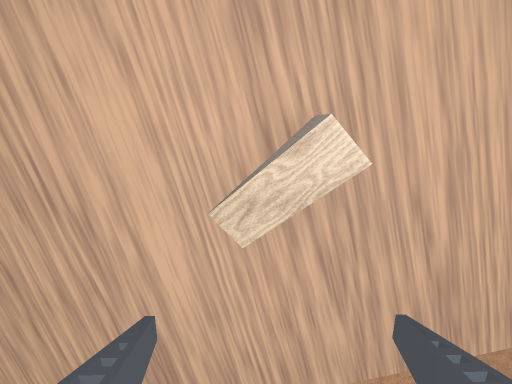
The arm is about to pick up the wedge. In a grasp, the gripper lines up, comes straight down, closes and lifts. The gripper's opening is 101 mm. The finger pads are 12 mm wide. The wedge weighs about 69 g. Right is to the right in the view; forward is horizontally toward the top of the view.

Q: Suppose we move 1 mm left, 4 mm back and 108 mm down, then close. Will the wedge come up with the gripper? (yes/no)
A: no
